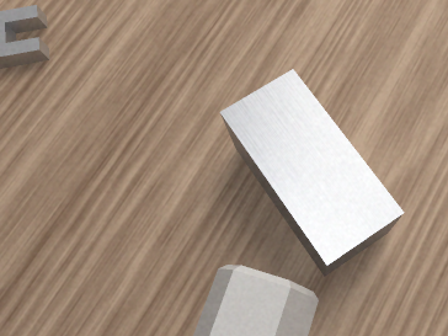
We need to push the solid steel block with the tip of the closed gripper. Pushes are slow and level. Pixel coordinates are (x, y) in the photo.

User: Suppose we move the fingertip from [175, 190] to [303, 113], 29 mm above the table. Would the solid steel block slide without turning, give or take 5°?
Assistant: No
